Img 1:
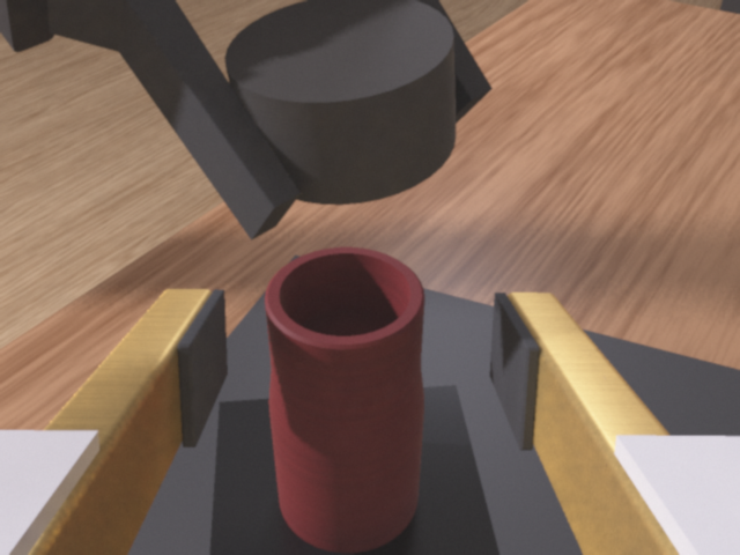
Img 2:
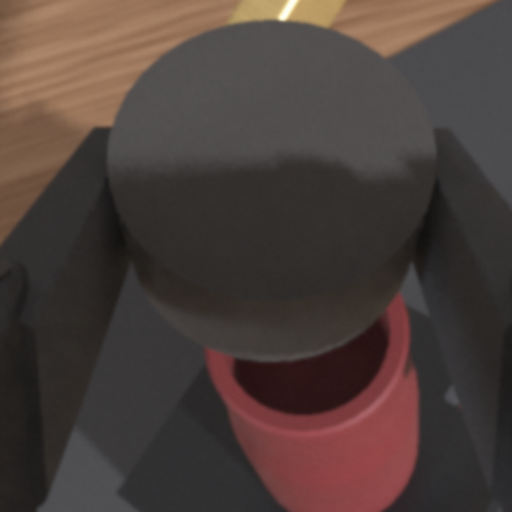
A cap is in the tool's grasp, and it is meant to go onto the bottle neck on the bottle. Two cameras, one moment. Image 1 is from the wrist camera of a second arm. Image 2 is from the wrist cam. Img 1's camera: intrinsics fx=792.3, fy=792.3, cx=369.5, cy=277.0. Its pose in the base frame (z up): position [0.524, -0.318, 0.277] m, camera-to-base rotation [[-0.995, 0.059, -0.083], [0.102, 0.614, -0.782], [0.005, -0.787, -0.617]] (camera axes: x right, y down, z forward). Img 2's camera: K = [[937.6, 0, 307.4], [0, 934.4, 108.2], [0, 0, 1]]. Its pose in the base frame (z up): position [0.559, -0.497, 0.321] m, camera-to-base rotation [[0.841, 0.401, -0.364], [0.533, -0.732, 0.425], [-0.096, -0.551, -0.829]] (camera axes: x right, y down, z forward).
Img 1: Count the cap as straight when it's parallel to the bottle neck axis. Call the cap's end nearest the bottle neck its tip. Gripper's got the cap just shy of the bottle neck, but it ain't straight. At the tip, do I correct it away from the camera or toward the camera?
Toward
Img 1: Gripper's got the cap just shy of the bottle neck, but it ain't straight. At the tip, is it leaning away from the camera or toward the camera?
Away
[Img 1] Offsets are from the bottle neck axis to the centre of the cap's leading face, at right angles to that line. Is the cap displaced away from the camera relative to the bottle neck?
No
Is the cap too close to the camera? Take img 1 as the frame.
Yes.
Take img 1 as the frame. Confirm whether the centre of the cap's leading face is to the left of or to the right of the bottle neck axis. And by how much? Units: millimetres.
Right, 1.8 mm
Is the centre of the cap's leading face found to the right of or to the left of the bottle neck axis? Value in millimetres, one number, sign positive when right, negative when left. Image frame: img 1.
+1.8
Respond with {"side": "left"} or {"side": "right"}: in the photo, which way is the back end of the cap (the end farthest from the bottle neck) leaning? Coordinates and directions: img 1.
{"side": "left"}
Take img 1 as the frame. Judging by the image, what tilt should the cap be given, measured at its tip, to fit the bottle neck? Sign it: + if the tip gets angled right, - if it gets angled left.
-6°
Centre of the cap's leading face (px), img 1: (351, 141)
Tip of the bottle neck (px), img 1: (344, 292)
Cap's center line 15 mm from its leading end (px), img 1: (342, 71)
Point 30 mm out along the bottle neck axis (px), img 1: (342, 176)
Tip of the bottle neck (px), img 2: (305, 330)
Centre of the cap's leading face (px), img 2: (272, 222)
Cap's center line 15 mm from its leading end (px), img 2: (272, 169)
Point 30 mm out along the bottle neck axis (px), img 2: (285, 258)
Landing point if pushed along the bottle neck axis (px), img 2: (300, 320)
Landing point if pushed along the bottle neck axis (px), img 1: (353, 294)
